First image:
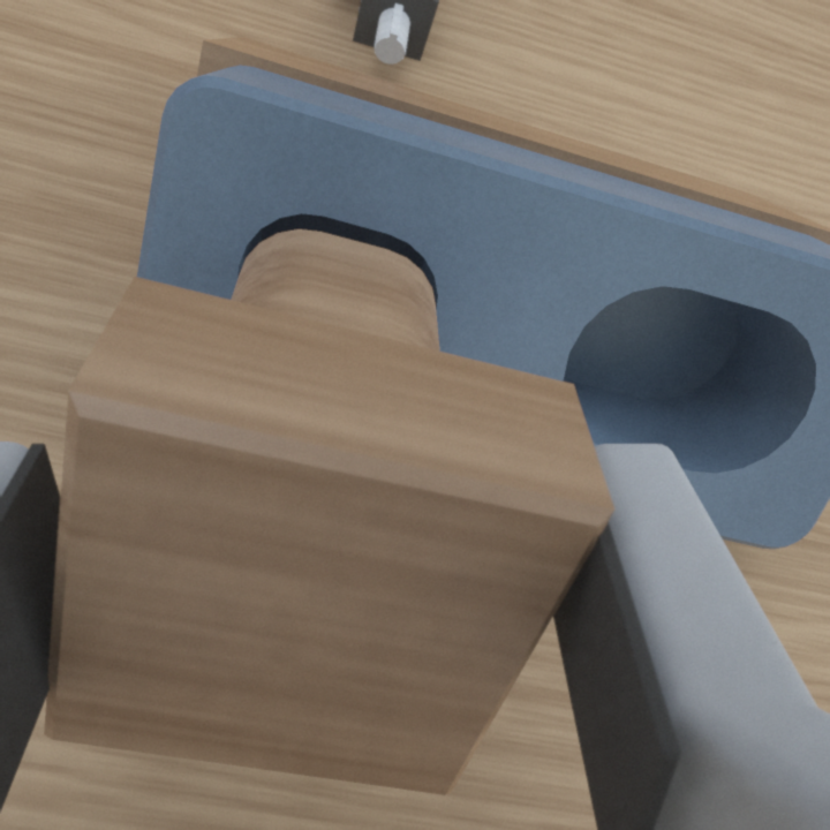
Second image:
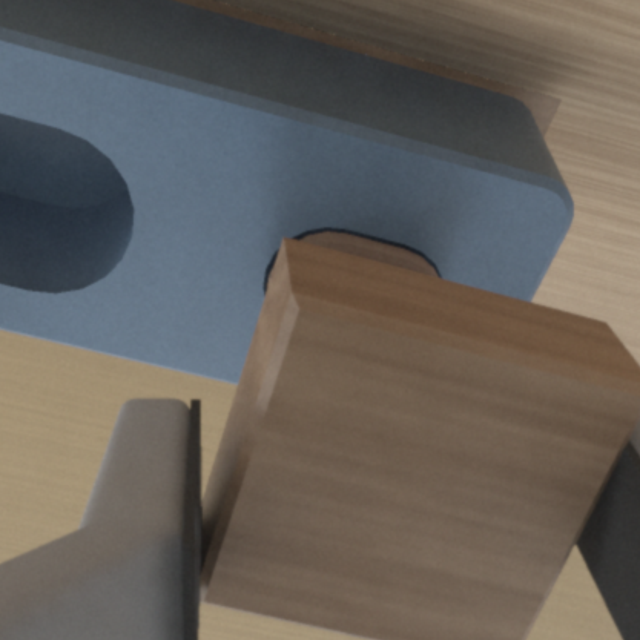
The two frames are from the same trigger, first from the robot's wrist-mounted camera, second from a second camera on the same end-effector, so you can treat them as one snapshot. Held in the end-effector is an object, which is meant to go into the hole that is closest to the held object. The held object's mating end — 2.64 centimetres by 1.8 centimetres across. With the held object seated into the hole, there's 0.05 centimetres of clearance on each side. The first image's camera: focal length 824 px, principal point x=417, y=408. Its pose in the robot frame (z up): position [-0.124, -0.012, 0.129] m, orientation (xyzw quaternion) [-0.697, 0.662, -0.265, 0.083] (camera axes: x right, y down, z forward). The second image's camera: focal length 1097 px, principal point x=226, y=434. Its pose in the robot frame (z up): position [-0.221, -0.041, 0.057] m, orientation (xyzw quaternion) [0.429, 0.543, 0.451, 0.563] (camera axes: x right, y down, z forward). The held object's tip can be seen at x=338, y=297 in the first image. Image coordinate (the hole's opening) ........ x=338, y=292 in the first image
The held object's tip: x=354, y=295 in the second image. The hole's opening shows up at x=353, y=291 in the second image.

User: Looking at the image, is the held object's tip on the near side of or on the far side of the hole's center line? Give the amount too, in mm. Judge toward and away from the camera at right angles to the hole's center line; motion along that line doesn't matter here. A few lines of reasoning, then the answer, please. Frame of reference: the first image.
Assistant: The first image: tip at x=338, y=297, hole at x=338, y=292
The second image: tip at x=354, y=295, hole at x=353, y=291
Let g be the gap along the axis, d the offset away from the first image's camera, and s the offset to the right in the first image
s ≈ 0.0 mm
In the first image it looks 0.7 mm out along the axis: 0.29 g + 0.96 d = 0.7
In the second image it looks 0.6 mm out along the axis: 0.53 g - 0.81 d - 0.26 s = 0.6
Solving: g = 1.5 mm, d = 0.3 mm
So: far side, 0.3 mm
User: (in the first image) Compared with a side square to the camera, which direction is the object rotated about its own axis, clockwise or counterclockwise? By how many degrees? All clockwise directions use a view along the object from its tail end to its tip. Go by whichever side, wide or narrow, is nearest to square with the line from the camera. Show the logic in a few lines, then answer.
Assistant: Across its tip, its midline runs from x=250, y=275 to x=422, y=318
Square to the camera, that would run from x=249, y=286 to x=425, y=308
So it's rolled about 8° clockwise
So: clockwise, 8 degrees
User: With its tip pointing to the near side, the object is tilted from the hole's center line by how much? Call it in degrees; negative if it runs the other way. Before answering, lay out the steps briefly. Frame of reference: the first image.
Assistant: Tip at x=338, y=297
50 mm back along its center line: x=307, y=571
If it were straight, that would be at x=317, y=486
The difference has a component of 91.5 px to the far side
At about 10.33 px/mm, that's 91.5 / 10.33 = 8.9 mm
Its tail end leans asin(8.9 / 50) = 10° that way, so its tip points to the near side
So: 10
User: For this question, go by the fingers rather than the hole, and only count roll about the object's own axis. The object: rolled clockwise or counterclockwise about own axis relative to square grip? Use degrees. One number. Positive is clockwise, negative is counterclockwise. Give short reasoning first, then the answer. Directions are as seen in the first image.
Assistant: Across its tip, its midline runs from x=250, y=275 to x=422, y=318
Square in the fingers, that would run from x=249, y=296 to x=426, y=298
So it's rolled about 15° clockwise
So: 15
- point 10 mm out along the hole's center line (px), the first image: x=336, y=315
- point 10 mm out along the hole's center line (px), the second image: x=358, y=328
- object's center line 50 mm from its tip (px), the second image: x=402, y=467
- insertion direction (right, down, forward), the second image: [0.02, -0.63, 0.78]
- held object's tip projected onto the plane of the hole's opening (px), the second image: x=354, y=289
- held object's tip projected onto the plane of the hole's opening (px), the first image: x=338, y=294
